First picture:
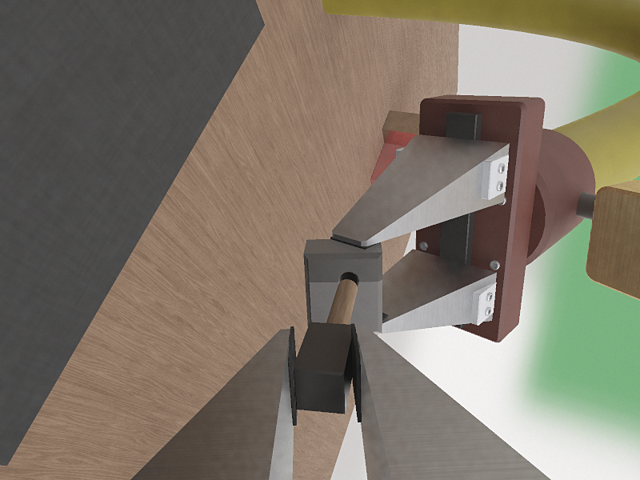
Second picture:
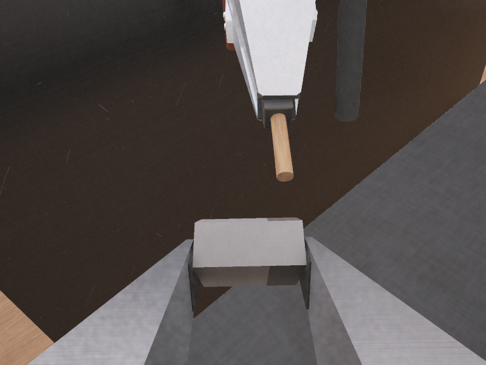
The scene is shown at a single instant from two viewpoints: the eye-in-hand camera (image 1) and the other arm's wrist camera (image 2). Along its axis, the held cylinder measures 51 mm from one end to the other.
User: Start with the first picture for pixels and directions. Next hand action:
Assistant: Swing the held cylinder's tail end 7° to the right, pivoting on its leading end. Shift the held cylinder 8 mm away from the viewer. Then push it straight in.
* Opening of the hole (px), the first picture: (348, 280)
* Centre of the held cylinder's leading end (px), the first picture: (347, 288)
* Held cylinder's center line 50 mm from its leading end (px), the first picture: (319, 390)
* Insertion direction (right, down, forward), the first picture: [0.06, -0.36, 0.93]
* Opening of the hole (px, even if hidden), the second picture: (267, 229)
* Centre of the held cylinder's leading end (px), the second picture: (285, 176)
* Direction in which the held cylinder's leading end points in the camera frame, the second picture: [0.03, 0.82, -0.57]
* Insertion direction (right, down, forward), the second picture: [0.02, 0.89, -0.46]
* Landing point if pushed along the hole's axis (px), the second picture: (289, 229)
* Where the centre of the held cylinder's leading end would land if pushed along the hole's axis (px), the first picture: (347, 262)
